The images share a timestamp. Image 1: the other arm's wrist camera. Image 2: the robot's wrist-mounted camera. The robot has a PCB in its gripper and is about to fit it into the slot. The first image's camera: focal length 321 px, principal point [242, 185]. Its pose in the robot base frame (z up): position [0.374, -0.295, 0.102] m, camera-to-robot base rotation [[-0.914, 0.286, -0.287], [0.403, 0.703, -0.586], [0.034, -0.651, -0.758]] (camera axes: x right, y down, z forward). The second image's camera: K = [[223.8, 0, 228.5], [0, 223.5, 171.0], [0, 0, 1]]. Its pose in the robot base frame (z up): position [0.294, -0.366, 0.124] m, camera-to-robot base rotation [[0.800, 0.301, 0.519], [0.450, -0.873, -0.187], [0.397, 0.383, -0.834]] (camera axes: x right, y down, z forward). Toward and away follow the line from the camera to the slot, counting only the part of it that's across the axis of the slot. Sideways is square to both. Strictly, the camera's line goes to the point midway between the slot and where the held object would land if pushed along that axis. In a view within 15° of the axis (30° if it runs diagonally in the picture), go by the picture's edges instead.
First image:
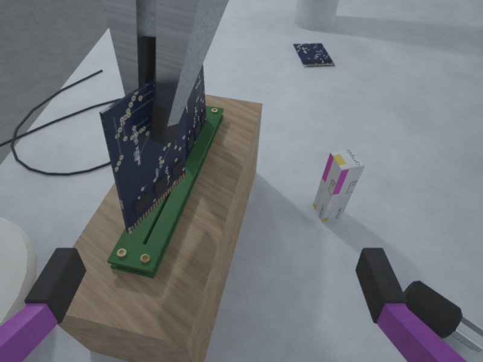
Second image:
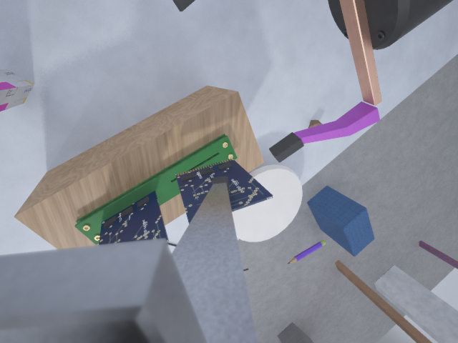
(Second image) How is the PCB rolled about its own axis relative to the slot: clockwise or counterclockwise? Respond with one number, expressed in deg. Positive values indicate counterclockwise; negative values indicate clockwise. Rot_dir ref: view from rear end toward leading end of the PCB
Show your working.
Across its leading end, its midline runs from [176, 175] to [231, 159]
Matched to the slot, that would run from [179, 181] to [229, 152]
So it's rolled about 15° clockwise
So: -15
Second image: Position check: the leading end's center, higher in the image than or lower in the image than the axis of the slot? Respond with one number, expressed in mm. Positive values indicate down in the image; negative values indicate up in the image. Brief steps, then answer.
Leading end at [204, 166], slot at [195, 167]
Gap along the axis ≈ 14.1 mm
Pushed straight in, it lands at [199, 160]
Its miss has a component of 5.7 px up in the image
Scale that way ≈ 1.1 px/mm
Offset = 5.7 / 1.1 = 5.2 mm
So: -5.2
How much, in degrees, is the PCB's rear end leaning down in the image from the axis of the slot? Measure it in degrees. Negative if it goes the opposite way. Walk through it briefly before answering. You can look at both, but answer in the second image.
Leading end at [204, 166]
50 mm back along its center line: [222, 194]
If it were straight, that would be at [230, 197]
The difference has a component of 3.8 px up in the image
At about 1.44 px/mm, that's 3.8 / 1.44 = 2.6 mm
Its rear end leans asin(2.6 / 50) = 3° that way, so its leading end points down in the image
So: -3
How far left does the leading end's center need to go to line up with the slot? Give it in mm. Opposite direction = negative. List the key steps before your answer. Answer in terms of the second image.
Leading end at [204, 166], slot at [195, 167]
Gap along the axis ≈ 14.1 mm
Pushed straight in, it lands at [199, 160]
Its miss has a component of 4.3 px right
Scale that way ≈ 1.16 px/mm
Offset = 4.3 / 1.16 = 3.7 mm
So: 3.7
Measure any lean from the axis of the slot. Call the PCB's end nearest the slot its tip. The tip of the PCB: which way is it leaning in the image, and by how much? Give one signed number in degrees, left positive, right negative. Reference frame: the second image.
-5°
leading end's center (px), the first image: [158, 202]
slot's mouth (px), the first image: [161, 208]
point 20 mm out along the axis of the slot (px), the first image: [155, 186]
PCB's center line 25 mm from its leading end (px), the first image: [155, 168]
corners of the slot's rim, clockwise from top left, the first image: [174, 178], [177, 179], [145, 244], [142, 243]
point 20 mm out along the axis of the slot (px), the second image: [202, 176]
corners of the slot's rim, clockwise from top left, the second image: [170, 180], [218, 152], [219, 153], [172, 182]
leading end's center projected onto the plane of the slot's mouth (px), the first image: [162, 217]
